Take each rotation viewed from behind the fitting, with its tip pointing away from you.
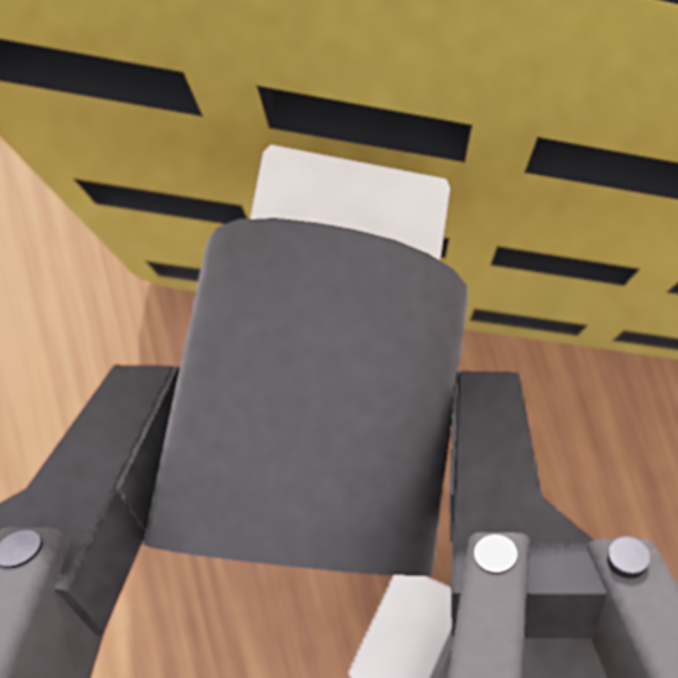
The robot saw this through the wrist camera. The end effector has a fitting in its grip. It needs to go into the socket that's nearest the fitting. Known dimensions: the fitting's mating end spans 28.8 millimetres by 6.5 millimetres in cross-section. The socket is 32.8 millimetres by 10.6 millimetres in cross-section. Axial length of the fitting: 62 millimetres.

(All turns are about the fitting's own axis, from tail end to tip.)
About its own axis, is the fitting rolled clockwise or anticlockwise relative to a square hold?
clockwise

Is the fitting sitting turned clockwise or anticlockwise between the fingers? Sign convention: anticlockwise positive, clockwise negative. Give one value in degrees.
-7
